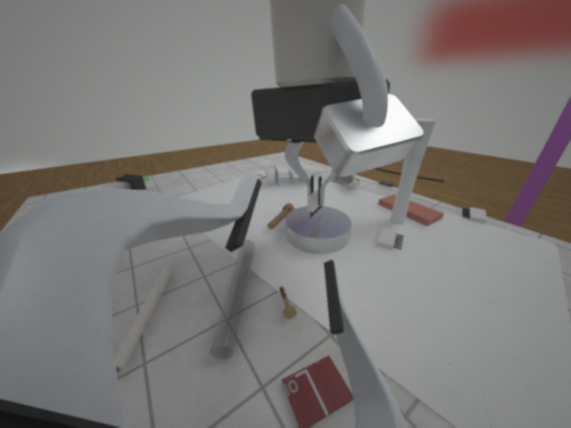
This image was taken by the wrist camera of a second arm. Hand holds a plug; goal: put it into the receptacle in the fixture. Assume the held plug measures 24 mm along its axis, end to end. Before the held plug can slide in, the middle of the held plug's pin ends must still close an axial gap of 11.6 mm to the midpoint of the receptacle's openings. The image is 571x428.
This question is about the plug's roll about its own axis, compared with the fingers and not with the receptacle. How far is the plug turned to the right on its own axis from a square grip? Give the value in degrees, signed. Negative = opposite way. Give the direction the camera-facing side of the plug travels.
-1
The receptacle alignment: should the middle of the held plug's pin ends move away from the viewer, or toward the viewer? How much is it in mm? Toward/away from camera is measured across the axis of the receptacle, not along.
Can't tell exactly from this view: probably between 0 mm and 10 mm away. A closer look or another angle would help.
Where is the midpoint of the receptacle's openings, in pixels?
(316, 220)
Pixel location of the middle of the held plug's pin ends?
(316, 212)
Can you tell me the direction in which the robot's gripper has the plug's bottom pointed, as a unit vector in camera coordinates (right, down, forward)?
[0.04, 0.89, 0.46]
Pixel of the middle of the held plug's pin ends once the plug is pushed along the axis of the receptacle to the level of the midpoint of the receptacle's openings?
(315, 221)
